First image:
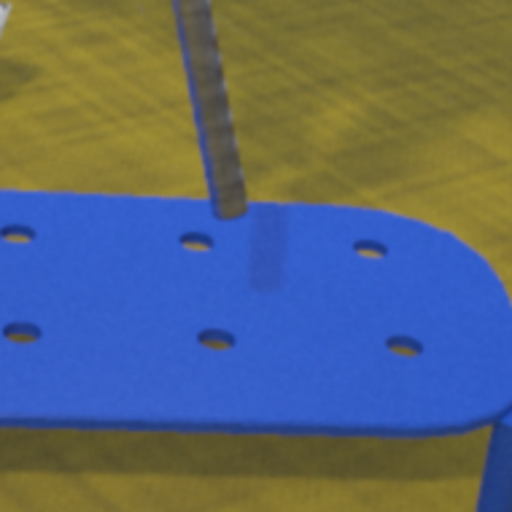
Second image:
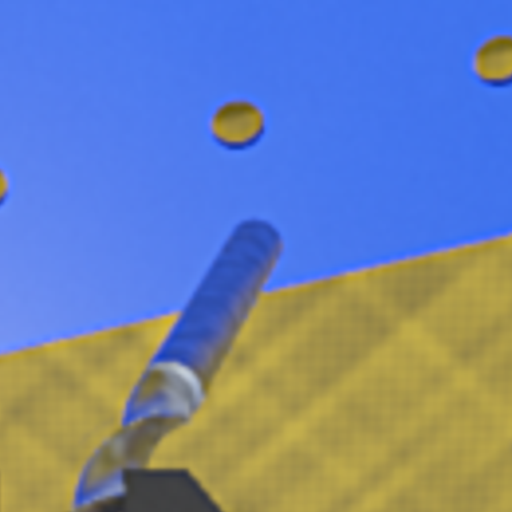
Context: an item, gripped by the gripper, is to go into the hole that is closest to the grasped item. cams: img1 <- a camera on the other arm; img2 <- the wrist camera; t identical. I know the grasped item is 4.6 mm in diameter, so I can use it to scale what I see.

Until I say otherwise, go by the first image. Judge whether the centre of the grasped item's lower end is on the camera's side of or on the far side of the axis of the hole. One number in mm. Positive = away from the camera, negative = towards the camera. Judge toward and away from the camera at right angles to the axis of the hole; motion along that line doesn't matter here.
-2.8
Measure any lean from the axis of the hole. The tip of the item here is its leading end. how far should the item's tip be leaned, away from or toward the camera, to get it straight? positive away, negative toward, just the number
+5°
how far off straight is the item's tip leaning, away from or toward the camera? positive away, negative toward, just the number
-5°
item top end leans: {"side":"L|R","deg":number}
{"side":"L","deg":17}
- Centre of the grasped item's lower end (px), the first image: (231, 214)
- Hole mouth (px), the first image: (216, 339)
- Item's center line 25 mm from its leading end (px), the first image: (195, 25)
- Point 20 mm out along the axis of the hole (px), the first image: (235, 203)
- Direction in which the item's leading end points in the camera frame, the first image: [0.17, 0.94, 0.30]
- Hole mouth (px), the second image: (237, 124)
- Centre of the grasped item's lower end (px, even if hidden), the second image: (257, 242)
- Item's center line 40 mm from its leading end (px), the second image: (132, 455)
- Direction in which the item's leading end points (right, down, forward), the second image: [0.31, -0.29, 0.91]
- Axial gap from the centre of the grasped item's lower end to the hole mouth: 19.9 mm
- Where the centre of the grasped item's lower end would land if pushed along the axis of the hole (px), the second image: (236, 152)
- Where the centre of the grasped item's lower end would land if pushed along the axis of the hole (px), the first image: (213, 350)
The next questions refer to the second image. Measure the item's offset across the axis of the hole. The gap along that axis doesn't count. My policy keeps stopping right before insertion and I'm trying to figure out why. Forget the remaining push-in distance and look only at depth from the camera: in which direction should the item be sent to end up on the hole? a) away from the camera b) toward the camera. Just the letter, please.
b
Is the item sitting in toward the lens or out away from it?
out
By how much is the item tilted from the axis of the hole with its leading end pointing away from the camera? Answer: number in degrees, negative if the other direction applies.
+8
